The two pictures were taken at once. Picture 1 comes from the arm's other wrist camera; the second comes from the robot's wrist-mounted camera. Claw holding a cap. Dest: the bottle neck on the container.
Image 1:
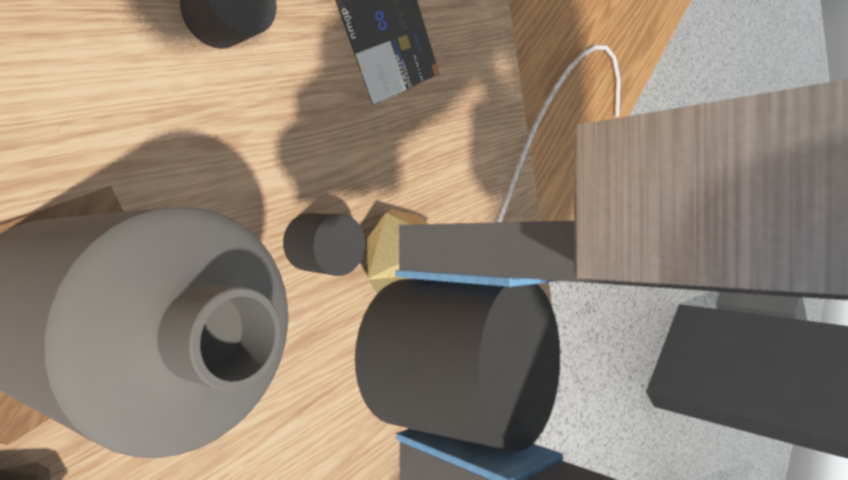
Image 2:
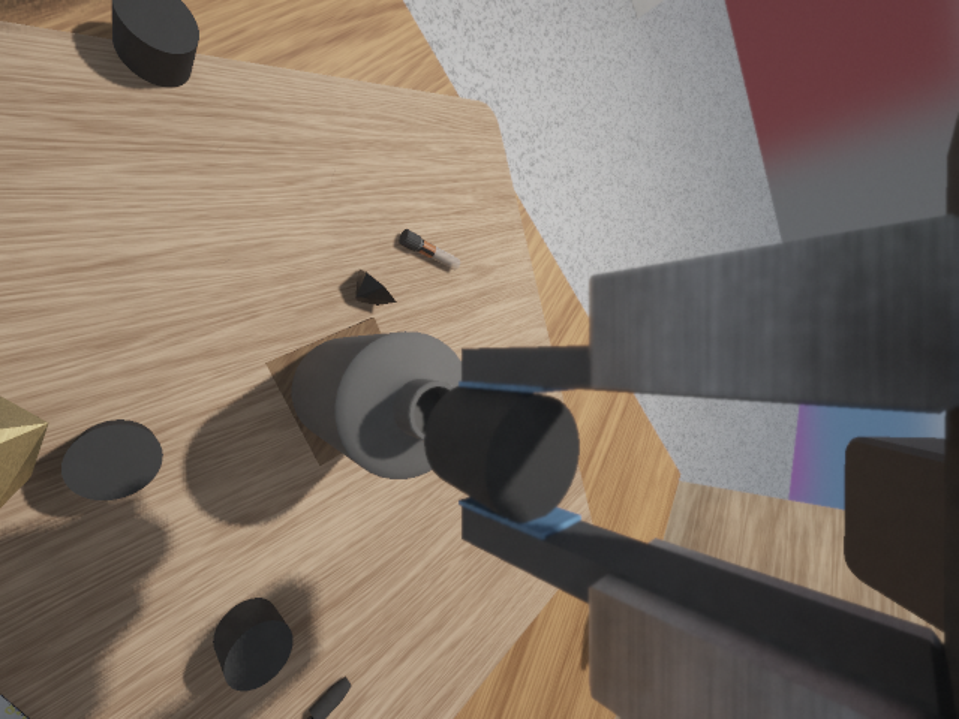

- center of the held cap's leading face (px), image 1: x=405, y=350
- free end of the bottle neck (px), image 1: x=239, y=338
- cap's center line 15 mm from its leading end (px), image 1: x=470, y=357
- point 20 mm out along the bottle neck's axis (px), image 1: x=298, y=349
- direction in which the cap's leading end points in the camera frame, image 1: [-0.78, 0.05, 0.62]
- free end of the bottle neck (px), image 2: x=437, y=412
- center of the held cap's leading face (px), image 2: x=469, y=433
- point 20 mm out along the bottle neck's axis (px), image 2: x=468, y=419
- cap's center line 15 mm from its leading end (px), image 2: x=505, y=447
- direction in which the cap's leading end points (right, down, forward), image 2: [-0.58, -0.06, 0.81]
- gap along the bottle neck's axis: 37.7 mm
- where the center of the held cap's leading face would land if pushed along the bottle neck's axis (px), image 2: x=408, y=414
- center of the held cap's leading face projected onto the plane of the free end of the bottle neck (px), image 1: x=282, y=331
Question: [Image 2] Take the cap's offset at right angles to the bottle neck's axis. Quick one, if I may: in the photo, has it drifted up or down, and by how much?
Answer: Down, 3.6 mm
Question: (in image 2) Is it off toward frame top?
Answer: No
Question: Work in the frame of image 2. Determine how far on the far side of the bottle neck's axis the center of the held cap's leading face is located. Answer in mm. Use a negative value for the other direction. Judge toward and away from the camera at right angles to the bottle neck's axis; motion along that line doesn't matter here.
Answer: -10.8
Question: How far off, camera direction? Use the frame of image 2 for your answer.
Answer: 10.8 mm too close to the camera.
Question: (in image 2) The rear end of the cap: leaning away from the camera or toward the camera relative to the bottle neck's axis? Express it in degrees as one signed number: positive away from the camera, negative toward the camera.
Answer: 1
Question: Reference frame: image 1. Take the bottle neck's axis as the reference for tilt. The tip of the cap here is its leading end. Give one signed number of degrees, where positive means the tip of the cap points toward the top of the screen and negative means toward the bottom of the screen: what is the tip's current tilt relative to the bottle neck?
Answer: -2
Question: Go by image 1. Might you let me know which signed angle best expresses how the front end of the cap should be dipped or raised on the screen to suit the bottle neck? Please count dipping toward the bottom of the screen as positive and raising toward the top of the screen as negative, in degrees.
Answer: -2°
